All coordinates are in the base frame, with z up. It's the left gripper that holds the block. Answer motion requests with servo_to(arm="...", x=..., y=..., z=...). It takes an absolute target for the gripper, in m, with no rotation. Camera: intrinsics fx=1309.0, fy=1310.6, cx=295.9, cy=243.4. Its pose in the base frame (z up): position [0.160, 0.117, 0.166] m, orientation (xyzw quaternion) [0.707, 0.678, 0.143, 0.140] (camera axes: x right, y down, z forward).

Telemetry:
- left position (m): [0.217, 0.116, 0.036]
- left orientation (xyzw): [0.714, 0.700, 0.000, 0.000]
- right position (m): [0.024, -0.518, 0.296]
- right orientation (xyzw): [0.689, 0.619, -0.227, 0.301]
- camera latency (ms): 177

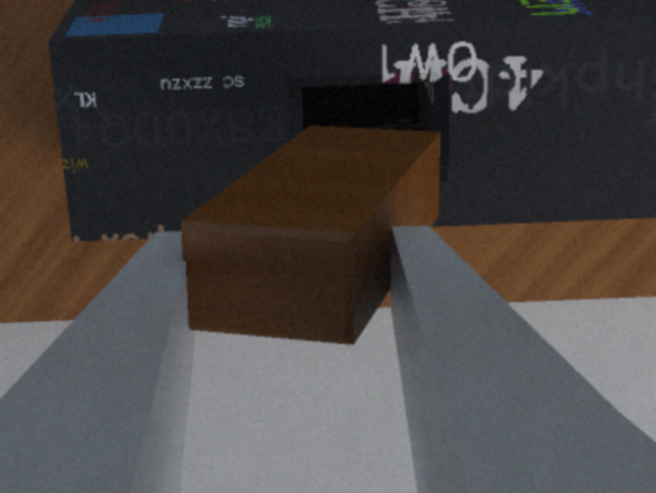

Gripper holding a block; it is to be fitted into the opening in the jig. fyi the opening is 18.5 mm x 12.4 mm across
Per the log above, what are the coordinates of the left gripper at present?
[0.217, 0.116, 0.036]
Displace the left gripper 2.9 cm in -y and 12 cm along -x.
servo_to(arm="left", x=0.097, y=0.087, z=0.036)
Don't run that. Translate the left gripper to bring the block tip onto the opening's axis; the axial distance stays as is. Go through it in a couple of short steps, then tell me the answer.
Now at [0.217, 0.116, 0.036]
Move by [-0.002, 0.000, 0.000]
x: 0.217 - 0.002 = 0.215
y: 0.116 + 0.000 = 0.116
z: 0.036 + 0.000 = 0.036
So: servo_to(arm="left", x=0.215, y=0.116, z=0.036)
